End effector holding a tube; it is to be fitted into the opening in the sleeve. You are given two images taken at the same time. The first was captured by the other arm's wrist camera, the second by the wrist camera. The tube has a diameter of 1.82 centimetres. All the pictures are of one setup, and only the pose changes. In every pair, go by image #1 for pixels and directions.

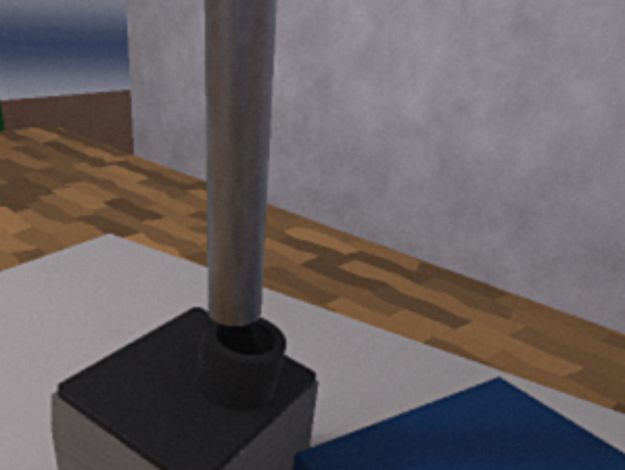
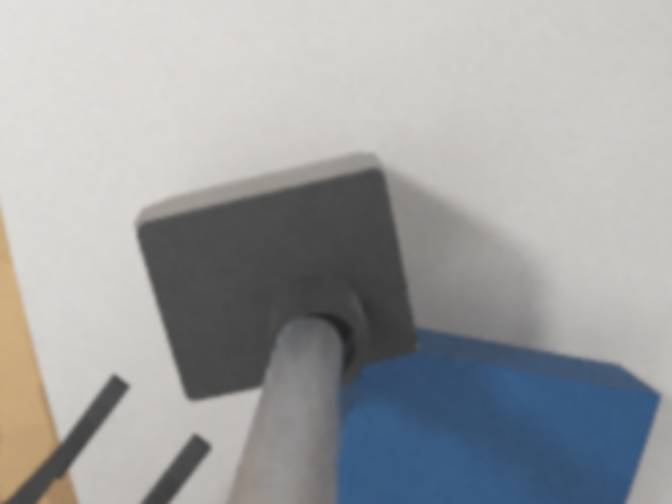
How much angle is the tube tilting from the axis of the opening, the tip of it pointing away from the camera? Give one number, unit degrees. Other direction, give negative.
-1
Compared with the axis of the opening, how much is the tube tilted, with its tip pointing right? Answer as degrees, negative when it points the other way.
9

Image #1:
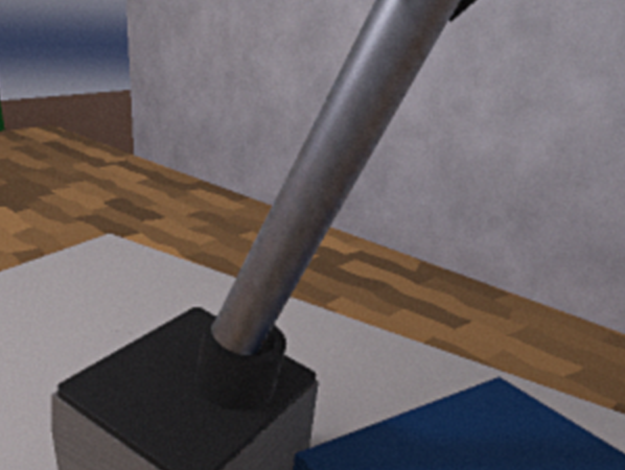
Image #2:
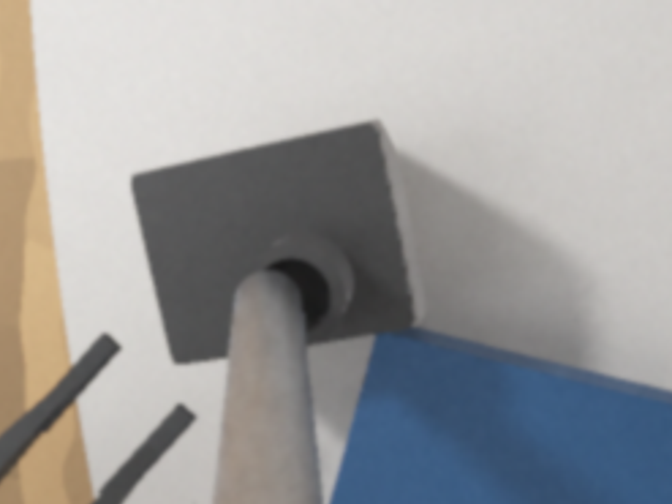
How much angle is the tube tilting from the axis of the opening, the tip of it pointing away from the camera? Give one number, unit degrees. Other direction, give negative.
-4
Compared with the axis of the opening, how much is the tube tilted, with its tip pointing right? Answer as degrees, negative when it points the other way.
-14

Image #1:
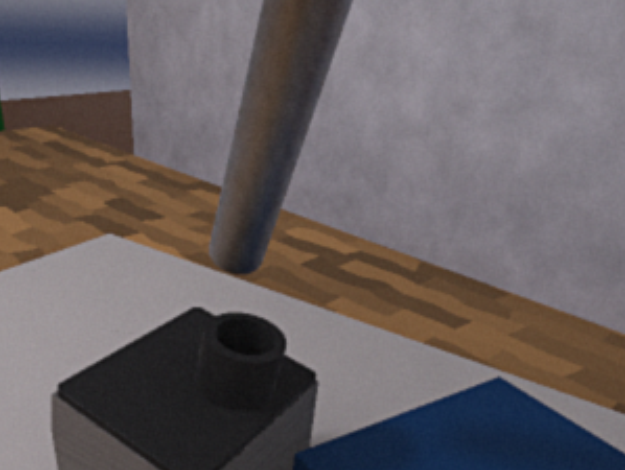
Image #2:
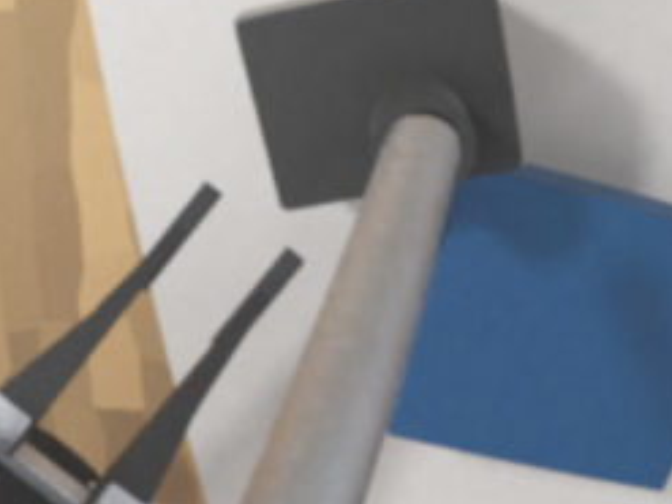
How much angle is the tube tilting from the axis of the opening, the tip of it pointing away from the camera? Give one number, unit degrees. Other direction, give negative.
21
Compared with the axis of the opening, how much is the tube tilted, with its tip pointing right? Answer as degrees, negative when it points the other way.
-4

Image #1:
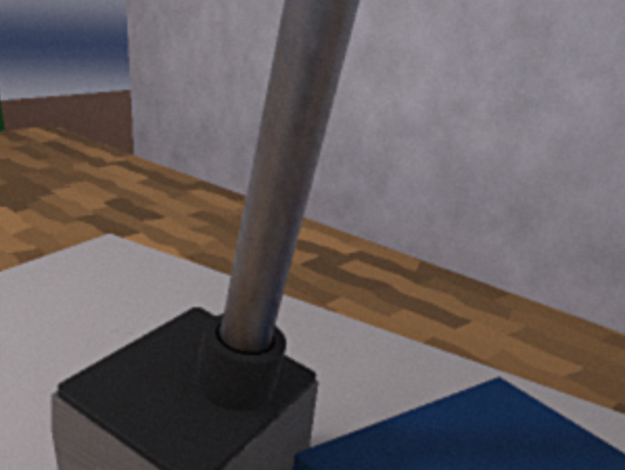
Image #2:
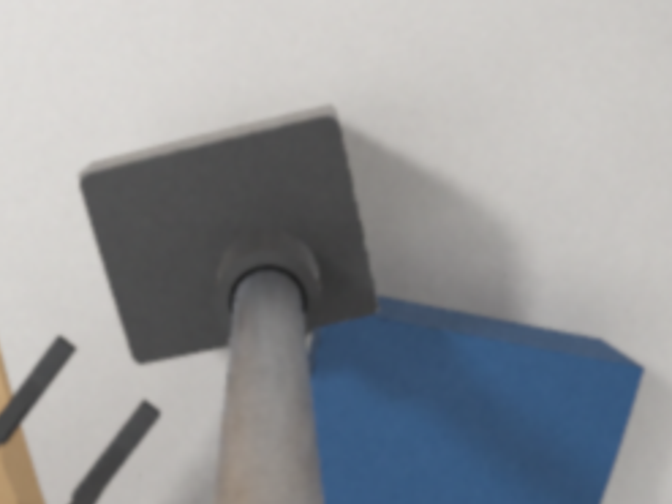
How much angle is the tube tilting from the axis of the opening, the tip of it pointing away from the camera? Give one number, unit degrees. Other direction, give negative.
0
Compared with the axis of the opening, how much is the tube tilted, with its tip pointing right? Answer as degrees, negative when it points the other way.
0
